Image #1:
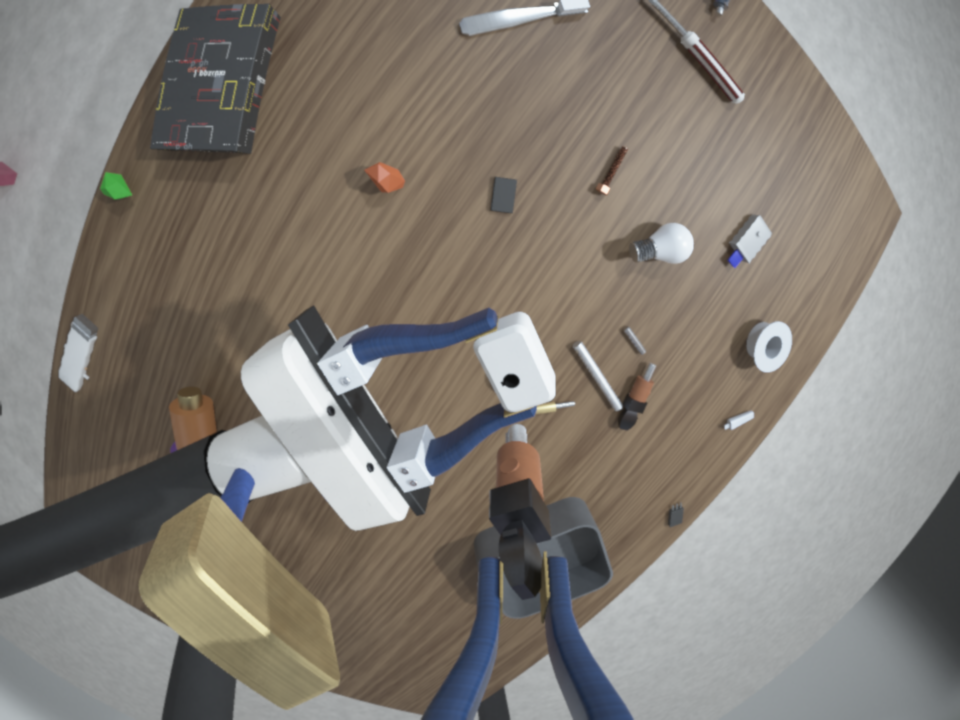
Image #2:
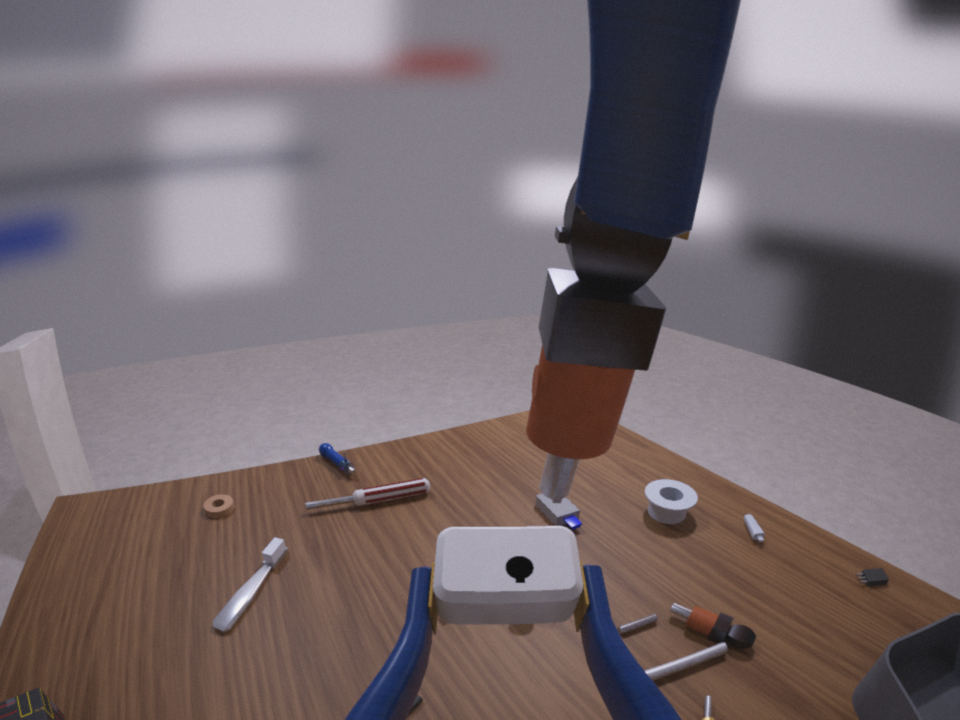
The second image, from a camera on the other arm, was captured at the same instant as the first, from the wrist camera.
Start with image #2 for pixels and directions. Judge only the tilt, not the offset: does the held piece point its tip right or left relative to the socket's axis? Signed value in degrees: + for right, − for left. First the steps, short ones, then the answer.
Tip at (554, 489)
50 mm back along its center line: (611, 257)
If it were straight, that would be at (585, 261)
The difference has a component of 27.4 px right
At about 6.48 px/mm, that's 27.4 / 6.48 = 4.2 mm
Its tail end leans asin(4.2 / 50) = 5° that way, so its tip points left
Answer: -5
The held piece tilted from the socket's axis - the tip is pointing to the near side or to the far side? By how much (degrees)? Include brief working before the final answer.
If it were straight, the held piece would be seen about 41° from end-on
It's seen about 46° from end-on
Its tail end leans 46 - 41 = 5° to the far side, so its tip points to the near side
Answer: Near side, 5°
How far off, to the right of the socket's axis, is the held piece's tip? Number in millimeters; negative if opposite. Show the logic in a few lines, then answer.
Tip at (554, 489), socket at (519, 567)
Gap along the axis ≈ 28.6 mm
Pushed straight in, it lands at (541, 559)
Its miss has a component of 20.3 px right
Scale that way ≈ 3.9 px/mm
Offset = 20.3 / 3.9 = 5.2 mm
Answer: +5.2
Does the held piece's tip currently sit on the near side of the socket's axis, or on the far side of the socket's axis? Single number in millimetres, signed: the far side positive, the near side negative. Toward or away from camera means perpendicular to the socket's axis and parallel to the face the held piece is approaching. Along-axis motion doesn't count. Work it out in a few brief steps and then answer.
Image #2: tip at (554, 489), socket at (519, 567)
Image #1: tip at (517, 430), socket at (511, 380)
Let g be the gap along the axis, d the offset away from image #2's camera, and s the offset to the right in image #2
s ≈ 5.2 mm
In image #2 it looks 17.3 mm out along the axis: 0.51 g + 0.86 d - 0.04 s = 17.3
In image #1 it looks 17.7 mm out along the axis: 0.5 g - 0.29 d + 0.81 s = 17.7
Solving: g = 28.9 mm, d = 3.2 mm
Answer: +3.2
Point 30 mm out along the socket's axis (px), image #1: (505, 422)
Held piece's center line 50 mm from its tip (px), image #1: (521, 542)
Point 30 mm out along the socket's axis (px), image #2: (528, 493)
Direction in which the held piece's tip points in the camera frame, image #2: [-0.10, 0.87, 0.49]
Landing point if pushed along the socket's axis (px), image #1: (521, 390)
